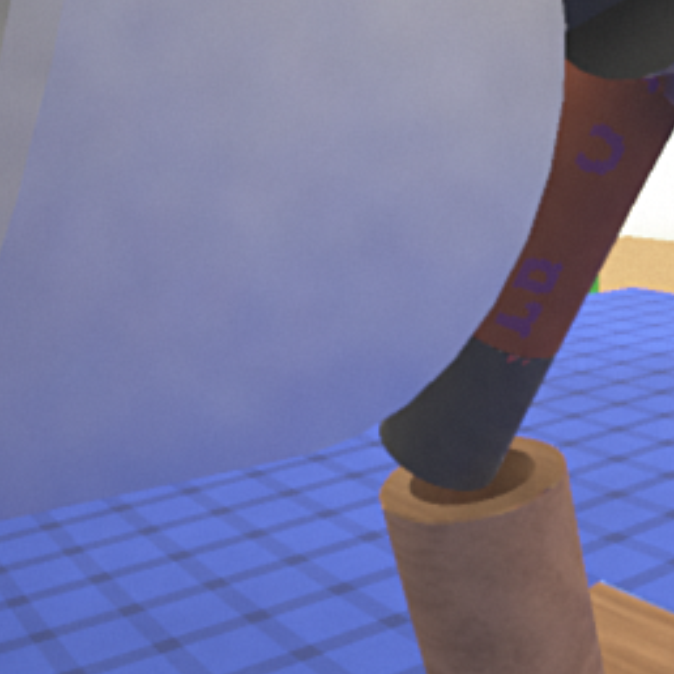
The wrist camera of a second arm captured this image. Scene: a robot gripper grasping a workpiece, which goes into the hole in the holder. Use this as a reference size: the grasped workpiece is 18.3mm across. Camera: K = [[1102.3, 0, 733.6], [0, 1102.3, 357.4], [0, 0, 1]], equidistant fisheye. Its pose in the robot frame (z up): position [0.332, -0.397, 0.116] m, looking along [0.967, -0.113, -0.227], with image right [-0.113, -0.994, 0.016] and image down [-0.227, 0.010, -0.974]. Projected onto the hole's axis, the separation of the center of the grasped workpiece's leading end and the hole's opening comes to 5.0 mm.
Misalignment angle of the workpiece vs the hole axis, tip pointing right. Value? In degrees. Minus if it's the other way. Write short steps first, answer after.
Tip at (436, 452)
50 mm back along its center line: (587, 146)
If it were straight, that would be at (373, 107)
The difference has a component of 201.5 px right
At about 7.63 px/mm, that's 201.5 / 7.63 = 26.4 mm
Its back end leans asin(26.4 / 50) = 32° that way, so its tip points left
So: -32
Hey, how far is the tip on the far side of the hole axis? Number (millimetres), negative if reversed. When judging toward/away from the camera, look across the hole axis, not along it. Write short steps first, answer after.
Tip at (436, 452), hole at (471, 474)
Gap along the axis ≈ 5.0 mm
Pushed straight in, it lands at (443, 483)
Its miss has a component of 2.4 px closer to the camera
Scale that way ≈ 2.8 px/mm
Offset = 2.4 / 2.8 = 0.9 mm
So: -0.9
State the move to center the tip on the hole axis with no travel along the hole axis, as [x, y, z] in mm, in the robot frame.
[1.7, -4.1, 0.7]
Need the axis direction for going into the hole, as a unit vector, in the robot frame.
[0.11, -0.12, -0.99]
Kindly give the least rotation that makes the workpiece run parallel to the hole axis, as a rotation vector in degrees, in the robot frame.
[-34, 5, -4]
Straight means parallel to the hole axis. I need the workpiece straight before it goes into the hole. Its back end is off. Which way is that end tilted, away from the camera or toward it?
Toward the camera.
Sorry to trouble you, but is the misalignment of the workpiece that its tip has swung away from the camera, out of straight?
Yes
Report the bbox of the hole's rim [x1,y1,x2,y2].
[409, 447, 535, 505]
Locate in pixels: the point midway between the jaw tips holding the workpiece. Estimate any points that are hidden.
(572, 172)
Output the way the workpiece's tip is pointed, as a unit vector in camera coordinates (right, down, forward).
[-0.48, 0.82, 0.32]
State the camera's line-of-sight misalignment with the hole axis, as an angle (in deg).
66
